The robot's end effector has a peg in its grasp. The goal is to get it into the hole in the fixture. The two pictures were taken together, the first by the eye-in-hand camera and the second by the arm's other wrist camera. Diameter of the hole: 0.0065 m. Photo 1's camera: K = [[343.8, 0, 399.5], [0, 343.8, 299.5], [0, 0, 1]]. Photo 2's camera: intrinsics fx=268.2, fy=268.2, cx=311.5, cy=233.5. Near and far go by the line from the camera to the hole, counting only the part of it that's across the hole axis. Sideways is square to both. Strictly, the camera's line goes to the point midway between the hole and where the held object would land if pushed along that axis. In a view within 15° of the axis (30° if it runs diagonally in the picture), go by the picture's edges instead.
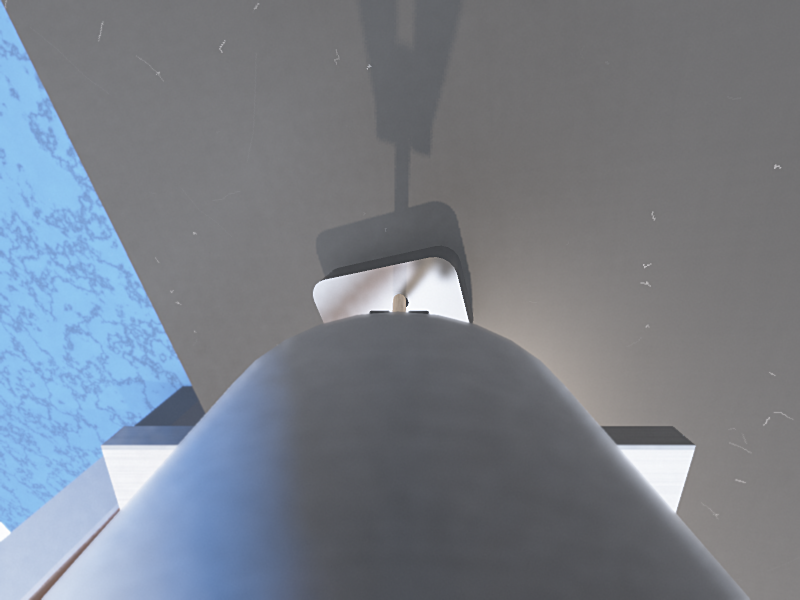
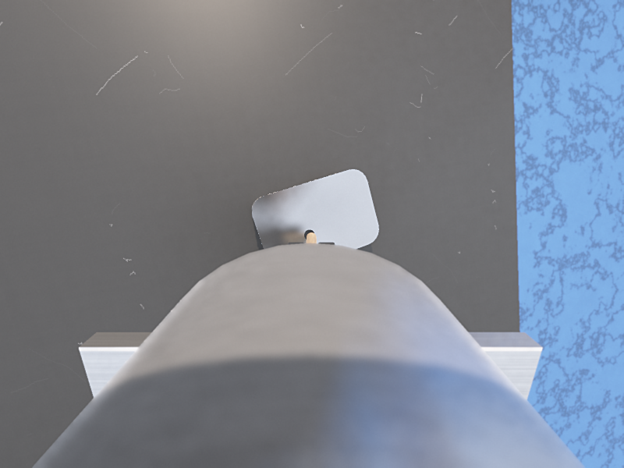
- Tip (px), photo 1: (399, 300)
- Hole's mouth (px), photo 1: (402, 302)
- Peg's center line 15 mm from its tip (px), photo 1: (399, 310)
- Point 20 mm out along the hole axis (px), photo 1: (390, 323)
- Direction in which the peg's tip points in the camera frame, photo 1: [0.00, -0.29, 0.96]
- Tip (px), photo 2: (311, 237)
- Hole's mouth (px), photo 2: (309, 234)
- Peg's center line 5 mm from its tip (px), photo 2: (311, 240)
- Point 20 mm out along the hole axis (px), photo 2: (318, 239)
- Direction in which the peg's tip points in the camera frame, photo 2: [0.00, -0.29, 0.96]
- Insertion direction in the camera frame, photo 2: [-0.24, -0.13, 0.96]
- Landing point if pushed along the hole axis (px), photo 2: (311, 237)
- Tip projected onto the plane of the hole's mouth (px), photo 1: (399, 299)
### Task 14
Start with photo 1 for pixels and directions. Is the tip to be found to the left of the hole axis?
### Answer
Yes
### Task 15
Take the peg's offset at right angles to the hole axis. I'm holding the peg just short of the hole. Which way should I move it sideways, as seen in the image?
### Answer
Right.
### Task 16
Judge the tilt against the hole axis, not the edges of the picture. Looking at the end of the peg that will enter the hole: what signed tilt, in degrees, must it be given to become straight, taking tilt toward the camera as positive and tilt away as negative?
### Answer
15°
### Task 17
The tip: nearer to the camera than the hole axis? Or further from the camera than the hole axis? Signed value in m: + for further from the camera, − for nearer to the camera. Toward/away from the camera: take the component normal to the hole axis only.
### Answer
-0.001
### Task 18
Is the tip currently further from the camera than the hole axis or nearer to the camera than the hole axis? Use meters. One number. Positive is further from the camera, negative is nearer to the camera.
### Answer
-0.001
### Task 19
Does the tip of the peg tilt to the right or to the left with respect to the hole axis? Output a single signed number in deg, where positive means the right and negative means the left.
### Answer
-8
